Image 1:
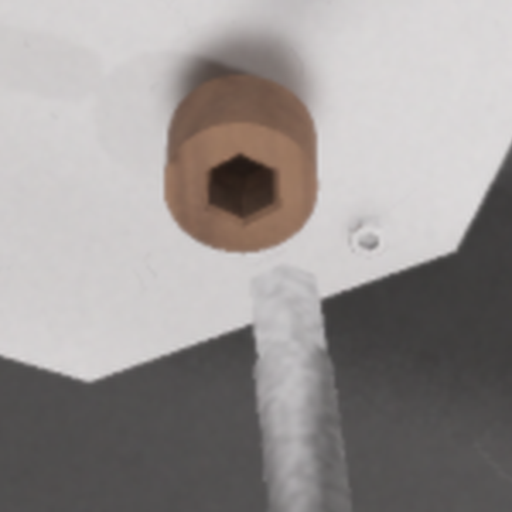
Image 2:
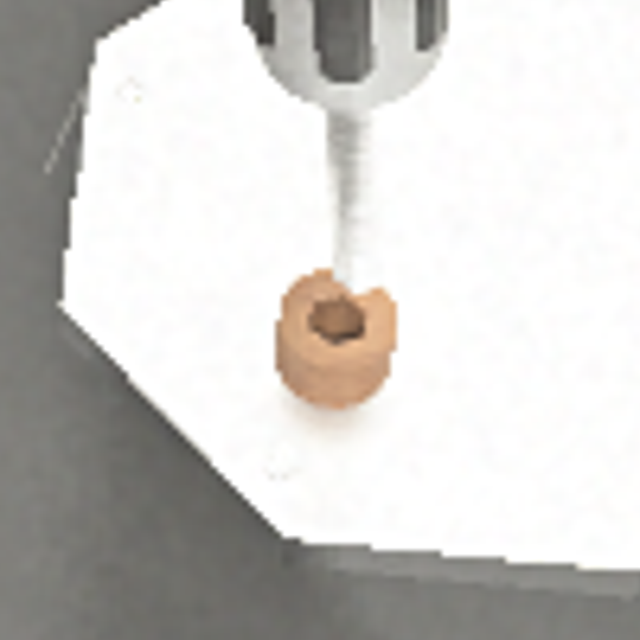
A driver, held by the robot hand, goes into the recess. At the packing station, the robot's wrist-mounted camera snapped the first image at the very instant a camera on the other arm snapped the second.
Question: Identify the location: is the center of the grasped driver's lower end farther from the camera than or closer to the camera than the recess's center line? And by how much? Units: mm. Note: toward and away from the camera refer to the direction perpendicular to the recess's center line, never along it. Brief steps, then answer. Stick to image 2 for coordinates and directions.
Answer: Image 2: tip at (360, 269), recess at (338, 317)
Image 1: tip at (283, 287), recess at (240, 189)
Let g be the gap along the axis, d the offset away from image 2's camera, and s the offset to the right in image 2
s ≈ 1.7 mm
In image 2 it looks 5.6 mm out along the axis: 0.54 g + 0.84 d = 5.6
In image 1 it looks 8.3 mm out along the axis: 0.54 g - 0.33 d - 0.77 s = 8.3
Solving: g = 15.7 mm, d = -3.4 mm
So: Closer, 3.4 mm
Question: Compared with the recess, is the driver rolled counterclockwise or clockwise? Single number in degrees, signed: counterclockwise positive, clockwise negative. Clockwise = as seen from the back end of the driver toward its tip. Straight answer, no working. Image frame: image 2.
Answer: 0
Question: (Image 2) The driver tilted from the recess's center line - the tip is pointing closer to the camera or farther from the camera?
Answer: Farther
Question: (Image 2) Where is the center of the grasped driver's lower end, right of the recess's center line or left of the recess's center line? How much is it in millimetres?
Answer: Right, 1.7 mm
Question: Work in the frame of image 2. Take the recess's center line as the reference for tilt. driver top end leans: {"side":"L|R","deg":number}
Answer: {"side":"L","deg":5}
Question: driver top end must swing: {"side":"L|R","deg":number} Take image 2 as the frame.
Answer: {"side":"R","deg":5}
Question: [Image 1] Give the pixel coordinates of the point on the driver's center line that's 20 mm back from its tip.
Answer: (303, 456)
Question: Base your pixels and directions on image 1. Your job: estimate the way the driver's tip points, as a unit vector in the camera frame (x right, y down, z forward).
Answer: [-0.14, -0.67, 0.73]
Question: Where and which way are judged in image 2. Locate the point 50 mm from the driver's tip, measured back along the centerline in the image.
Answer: (350, 35)
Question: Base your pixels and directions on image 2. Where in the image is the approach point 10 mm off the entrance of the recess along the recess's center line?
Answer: (344, 270)
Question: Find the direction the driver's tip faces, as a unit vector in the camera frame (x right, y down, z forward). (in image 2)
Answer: [0.13, 0.52, 0.84]
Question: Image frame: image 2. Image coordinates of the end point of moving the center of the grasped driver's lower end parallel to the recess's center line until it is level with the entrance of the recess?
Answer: (349, 345)
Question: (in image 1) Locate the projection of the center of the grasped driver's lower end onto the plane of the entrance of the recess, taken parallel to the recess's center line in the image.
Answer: (284, 189)
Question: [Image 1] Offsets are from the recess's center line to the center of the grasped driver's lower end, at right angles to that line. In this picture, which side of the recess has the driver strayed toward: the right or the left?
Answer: It has strayed toward the right.
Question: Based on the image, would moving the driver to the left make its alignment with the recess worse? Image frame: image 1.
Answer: No
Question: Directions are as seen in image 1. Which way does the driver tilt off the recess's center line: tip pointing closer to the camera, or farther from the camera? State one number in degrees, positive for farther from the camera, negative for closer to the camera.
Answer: -7
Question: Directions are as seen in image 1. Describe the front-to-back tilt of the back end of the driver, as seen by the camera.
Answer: Leaning away from the camera
